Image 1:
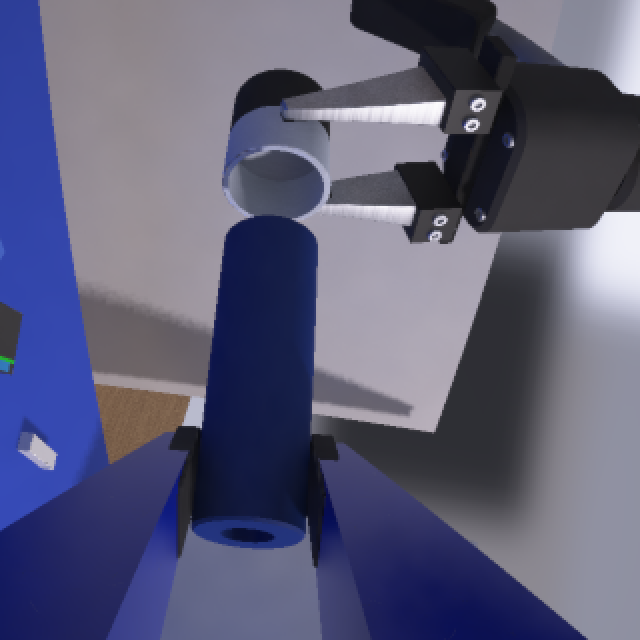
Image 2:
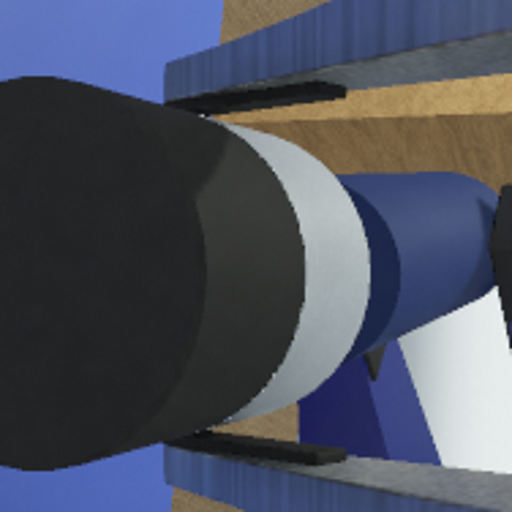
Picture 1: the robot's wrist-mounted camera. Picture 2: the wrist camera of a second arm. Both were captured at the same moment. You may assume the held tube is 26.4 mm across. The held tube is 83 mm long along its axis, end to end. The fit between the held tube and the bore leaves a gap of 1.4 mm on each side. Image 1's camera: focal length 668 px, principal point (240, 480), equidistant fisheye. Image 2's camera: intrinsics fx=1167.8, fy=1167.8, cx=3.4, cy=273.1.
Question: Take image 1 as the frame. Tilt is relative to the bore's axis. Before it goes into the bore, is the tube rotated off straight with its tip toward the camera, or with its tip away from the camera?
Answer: It's rotated with its tip toward the camera.
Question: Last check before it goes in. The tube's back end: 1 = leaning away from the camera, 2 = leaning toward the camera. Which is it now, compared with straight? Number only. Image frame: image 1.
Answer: 1
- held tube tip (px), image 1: (271, 246)
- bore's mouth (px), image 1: (276, 186)
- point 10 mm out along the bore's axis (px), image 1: (274, 208)
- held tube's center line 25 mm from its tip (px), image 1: (265, 319)
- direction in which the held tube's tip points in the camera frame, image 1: [0.08, -0.94, 0.33]
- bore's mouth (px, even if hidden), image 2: (227, 273)
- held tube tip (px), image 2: (300, 273)
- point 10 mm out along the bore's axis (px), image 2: (258, 273)
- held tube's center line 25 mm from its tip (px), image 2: (355, 260)
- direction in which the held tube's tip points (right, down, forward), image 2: [-0.54, 0.08, -0.84]
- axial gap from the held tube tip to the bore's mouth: 25.8 mm
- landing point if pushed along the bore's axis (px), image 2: (225, 273)
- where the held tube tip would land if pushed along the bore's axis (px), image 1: (275, 186)
